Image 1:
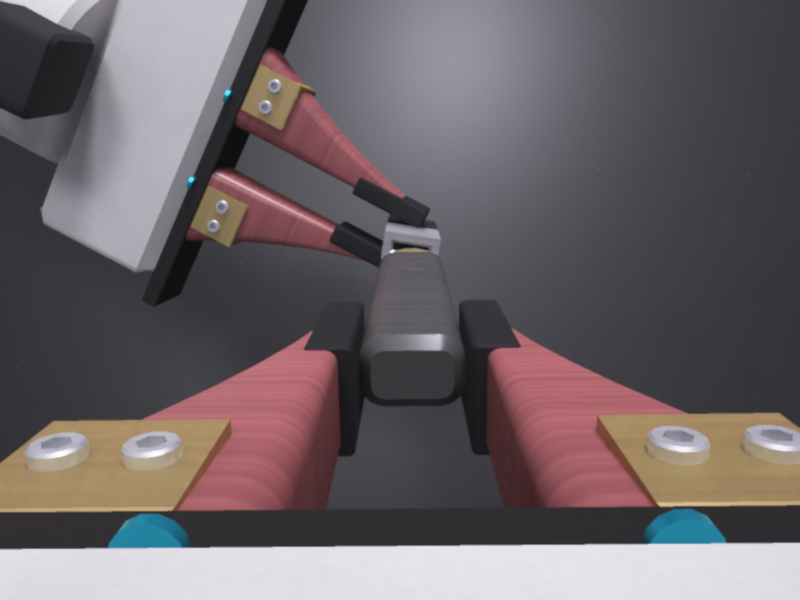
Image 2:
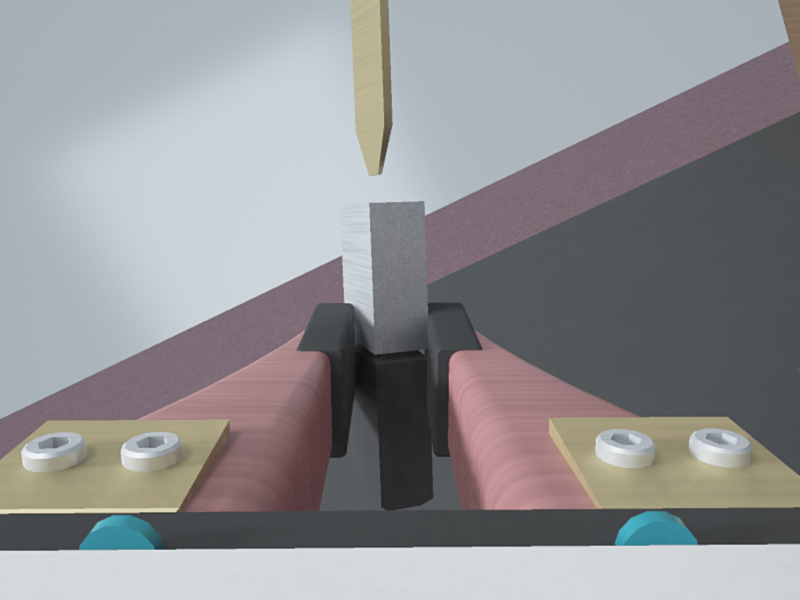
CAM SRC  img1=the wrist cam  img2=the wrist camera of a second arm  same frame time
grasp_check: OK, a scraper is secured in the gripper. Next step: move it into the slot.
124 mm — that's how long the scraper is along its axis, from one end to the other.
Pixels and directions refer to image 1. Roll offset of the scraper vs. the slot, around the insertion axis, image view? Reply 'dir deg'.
ccw 10

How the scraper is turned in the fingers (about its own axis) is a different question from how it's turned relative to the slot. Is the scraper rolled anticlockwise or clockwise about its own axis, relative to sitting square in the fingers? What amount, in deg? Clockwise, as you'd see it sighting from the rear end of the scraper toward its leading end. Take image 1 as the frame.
0°

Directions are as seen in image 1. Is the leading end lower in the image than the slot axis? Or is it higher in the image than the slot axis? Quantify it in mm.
higher, 0.6 mm

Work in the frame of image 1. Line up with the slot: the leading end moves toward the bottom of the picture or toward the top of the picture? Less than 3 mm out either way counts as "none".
none
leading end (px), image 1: x=410, y=249
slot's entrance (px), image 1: x=410, y=249
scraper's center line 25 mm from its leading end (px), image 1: x=410, y=262
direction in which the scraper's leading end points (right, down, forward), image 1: [0.01, -0.23, 0.97]
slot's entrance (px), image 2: x=379, y=203
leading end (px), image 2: x=375, y=175
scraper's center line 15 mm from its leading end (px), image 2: x=371, y=86
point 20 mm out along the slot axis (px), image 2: x=375, y=85
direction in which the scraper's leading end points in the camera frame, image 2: [0.03, 0.99, 0.13]
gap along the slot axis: 4.9 mm
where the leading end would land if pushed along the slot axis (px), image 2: x=376, y=203
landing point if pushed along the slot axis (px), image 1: x=410, y=247
